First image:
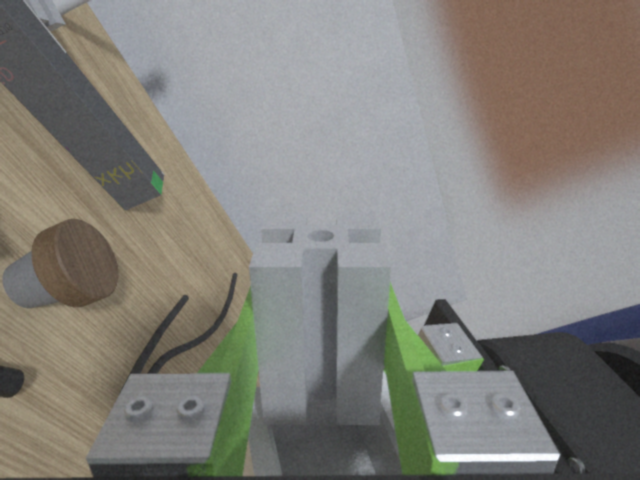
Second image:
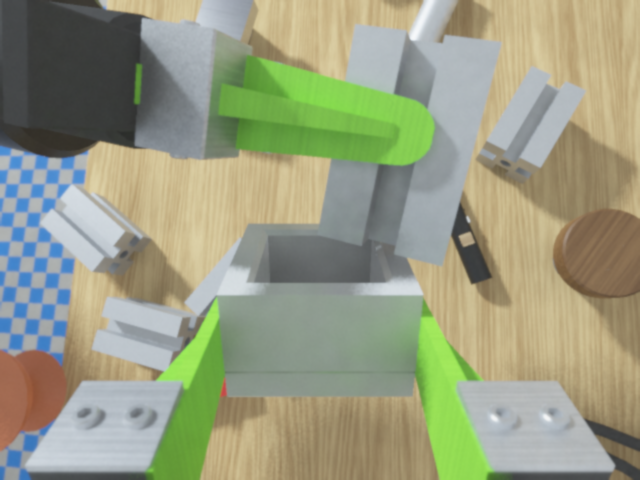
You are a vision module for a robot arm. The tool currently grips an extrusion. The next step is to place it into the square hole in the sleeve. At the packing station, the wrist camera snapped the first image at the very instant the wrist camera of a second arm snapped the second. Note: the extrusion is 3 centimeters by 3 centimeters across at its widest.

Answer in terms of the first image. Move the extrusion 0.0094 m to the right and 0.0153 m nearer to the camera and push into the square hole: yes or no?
No. Tilt the extrusion's rear end 11 degrees to the right and 5 degrees nearer to the camera, pivoting on its leading end. Turn it 18 degrees anticlockwise, as seen from its rear end. Then make that move, and slide it straight in.

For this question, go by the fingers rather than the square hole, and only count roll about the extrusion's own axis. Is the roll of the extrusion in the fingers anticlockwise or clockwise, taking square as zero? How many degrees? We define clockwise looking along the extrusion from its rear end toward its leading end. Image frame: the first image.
1 degree clockwise

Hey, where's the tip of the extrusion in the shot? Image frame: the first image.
x=322, y=382

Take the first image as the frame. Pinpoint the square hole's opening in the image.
x=338, y=448

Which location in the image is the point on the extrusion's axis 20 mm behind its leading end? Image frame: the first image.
x=321, y=326

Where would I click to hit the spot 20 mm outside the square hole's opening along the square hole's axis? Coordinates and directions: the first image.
x=353, y=402

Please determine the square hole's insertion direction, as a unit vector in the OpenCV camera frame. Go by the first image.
[-0.15, 0.82, 0.55]

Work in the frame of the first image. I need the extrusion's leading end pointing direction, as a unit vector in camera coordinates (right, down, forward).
[0.01, 0.90, 0.45]

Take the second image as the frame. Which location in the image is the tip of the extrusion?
x=387, y=237

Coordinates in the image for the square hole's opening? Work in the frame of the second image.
x=319, y=252

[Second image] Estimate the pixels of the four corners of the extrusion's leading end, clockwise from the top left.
x=317, y=234, x=347, y=215, x=446, y=239, x=442, y=266

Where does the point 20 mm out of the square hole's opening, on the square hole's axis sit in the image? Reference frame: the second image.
x=319, y=180

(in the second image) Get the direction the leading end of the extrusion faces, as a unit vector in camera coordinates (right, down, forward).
[-0.17, 0.95, 0.27]

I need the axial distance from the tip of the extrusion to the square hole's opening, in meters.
0.0045

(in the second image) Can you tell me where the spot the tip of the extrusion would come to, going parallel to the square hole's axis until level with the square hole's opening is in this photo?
x=386, y=252

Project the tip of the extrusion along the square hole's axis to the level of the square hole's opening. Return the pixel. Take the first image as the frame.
x=319, y=391

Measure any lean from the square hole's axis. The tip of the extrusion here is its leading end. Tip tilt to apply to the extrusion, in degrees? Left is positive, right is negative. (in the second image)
-9°
